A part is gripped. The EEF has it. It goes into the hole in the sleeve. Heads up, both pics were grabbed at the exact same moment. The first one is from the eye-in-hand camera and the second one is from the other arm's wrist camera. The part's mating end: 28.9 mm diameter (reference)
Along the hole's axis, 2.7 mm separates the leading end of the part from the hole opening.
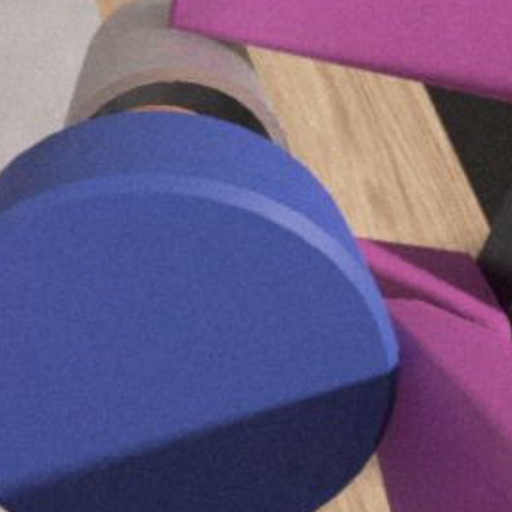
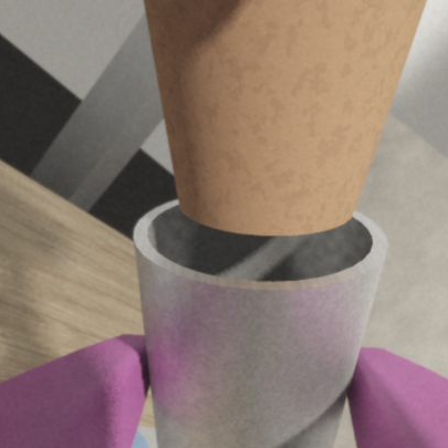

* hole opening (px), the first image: (170, 188)
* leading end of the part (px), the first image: (156, 189)
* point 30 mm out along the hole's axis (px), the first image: (176, 307)
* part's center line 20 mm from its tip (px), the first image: (153, 263)
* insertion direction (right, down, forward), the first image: [0.06, -0.52, 0.85]
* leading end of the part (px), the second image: (264, 203)
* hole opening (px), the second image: (258, 228)
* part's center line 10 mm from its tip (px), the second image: (271, 121)
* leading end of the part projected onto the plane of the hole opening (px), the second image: (263, 223)
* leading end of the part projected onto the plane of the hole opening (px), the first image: (156, 181)
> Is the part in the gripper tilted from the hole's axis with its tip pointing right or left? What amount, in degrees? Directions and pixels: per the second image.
0°
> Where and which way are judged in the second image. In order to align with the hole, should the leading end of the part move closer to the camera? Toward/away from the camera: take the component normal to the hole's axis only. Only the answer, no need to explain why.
yes
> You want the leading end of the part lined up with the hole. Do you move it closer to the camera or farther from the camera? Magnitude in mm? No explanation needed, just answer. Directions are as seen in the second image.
2 mm closer
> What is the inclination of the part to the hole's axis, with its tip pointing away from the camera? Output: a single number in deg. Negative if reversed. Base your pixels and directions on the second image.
-1
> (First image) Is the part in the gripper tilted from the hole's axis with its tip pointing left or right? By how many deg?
1° right
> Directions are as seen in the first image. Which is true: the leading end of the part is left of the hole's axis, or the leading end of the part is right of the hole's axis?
left
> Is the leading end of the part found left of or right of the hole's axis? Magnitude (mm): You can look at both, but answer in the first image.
2 mm left
